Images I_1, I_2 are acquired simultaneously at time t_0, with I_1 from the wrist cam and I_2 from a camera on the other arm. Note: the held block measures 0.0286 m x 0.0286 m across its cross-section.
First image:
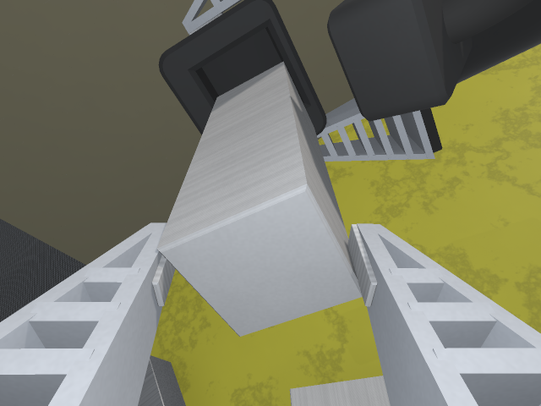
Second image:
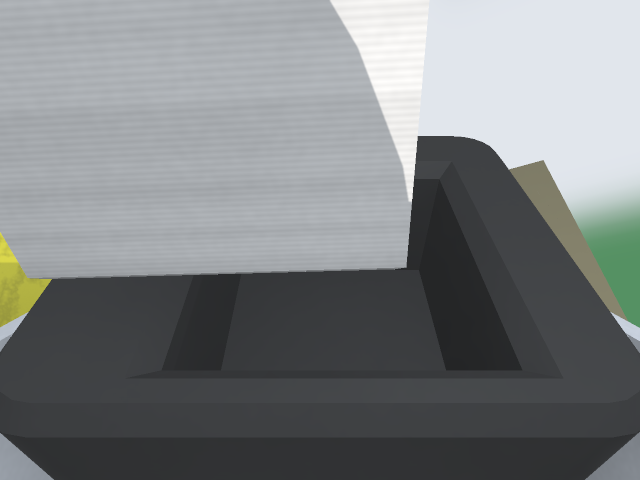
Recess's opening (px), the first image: x=251, y=88
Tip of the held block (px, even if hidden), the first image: x=266, y=112
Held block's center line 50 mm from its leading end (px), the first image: x=267, y=173
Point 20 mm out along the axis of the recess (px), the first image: x=253, y=98
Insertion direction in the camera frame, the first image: [-0.08, -0.48, 0.88]
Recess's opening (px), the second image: x=336, y=237
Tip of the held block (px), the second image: x=247, y=192
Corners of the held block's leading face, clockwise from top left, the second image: x=164, y=149, x=366, y=141, x=395, y=269, x=45, y=279
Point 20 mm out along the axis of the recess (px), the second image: x=343, y=60
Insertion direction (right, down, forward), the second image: [0.00, 0.76, 0.64]
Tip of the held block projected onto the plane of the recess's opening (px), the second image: x=254, y=243
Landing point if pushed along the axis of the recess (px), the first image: x=265, y=108
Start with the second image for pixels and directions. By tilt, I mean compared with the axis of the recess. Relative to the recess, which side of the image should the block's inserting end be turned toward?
Left
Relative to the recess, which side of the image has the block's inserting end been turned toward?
Right
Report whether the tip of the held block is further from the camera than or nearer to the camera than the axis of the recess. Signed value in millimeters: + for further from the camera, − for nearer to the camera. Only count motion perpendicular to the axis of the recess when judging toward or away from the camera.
-0.4
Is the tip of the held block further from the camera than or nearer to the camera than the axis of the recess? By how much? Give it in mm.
Nearer, 0.4 mm
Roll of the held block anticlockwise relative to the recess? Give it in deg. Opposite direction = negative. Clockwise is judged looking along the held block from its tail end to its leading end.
-1
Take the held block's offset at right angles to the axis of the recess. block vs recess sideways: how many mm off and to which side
9.7 mm, left
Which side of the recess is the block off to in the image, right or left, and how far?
Left, 9.7 mm
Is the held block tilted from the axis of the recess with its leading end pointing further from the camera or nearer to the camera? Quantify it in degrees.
Nearer, 6°
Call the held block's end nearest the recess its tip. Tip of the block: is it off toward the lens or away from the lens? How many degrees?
Toward the lens, 6°
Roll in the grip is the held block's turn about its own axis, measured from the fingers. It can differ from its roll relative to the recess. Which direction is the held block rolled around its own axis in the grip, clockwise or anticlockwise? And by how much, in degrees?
Anticlockwise, 28°
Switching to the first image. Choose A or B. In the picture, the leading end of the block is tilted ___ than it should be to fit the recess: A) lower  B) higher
B
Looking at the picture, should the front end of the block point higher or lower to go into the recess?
lower
